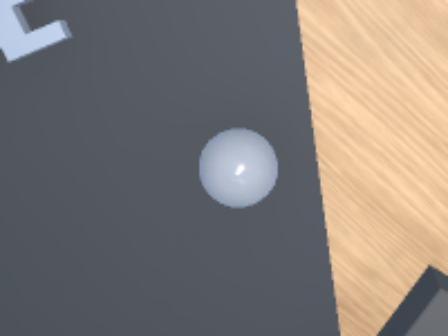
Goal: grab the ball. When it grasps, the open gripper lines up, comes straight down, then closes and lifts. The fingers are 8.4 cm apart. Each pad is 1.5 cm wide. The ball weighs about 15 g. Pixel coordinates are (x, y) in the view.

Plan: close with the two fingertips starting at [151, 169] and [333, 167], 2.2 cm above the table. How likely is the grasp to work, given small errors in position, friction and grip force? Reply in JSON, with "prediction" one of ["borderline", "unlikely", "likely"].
{"prediction": "likely"}
